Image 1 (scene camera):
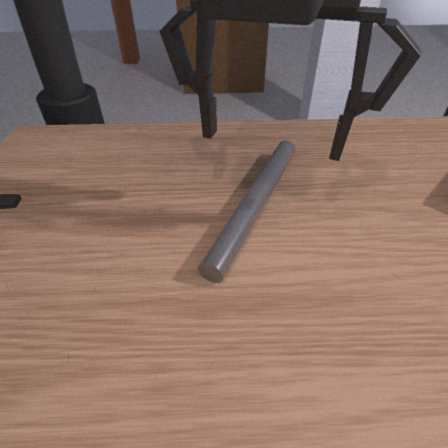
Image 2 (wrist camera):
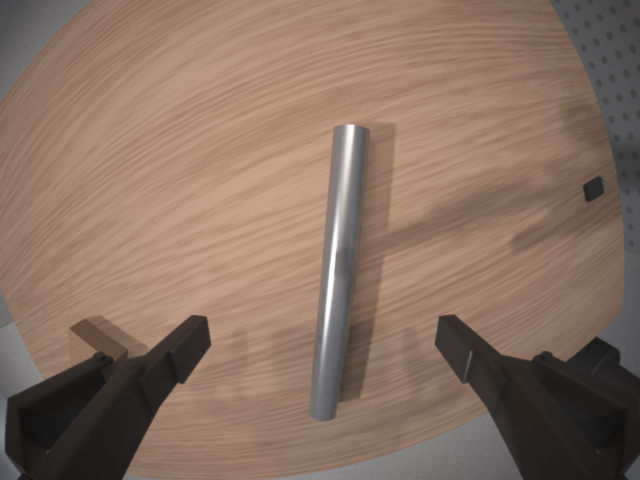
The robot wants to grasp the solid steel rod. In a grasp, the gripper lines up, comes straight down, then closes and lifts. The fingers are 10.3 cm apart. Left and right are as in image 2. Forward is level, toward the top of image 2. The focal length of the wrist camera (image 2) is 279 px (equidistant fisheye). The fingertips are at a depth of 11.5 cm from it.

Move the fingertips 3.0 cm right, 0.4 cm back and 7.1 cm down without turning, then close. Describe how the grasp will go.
It's held firmly, and lifts cleanly.

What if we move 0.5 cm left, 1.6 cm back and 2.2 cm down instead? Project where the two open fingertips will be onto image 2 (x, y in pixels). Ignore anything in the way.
[219, 338] and [408, 340]

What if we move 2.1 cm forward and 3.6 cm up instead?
[162, 321] and [483, 321]

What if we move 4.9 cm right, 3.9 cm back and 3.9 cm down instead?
[318, 360] and [471, 349]
